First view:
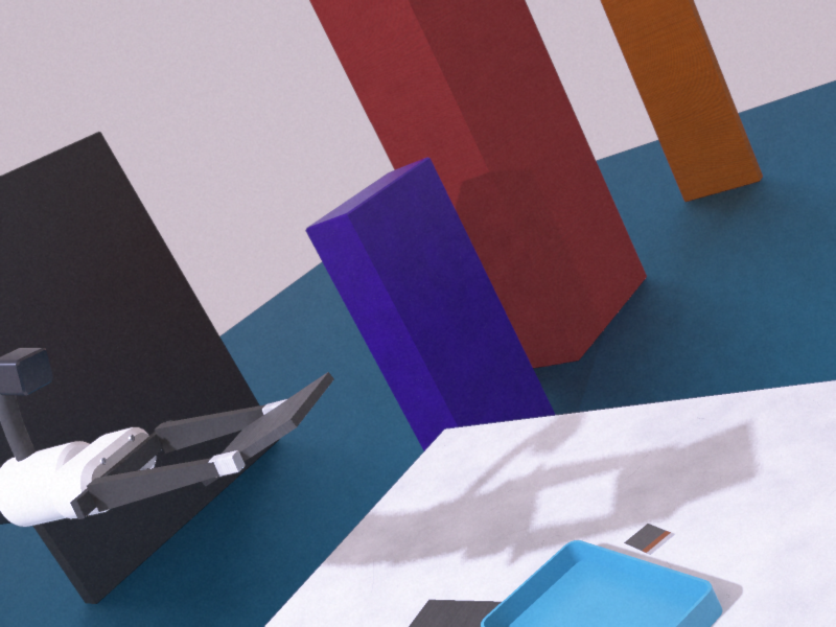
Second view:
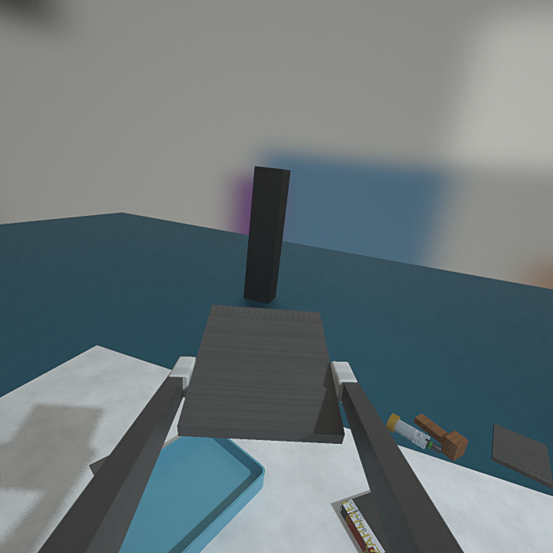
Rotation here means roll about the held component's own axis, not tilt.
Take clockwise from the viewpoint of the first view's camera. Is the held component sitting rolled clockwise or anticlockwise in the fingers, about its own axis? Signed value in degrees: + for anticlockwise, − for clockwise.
3
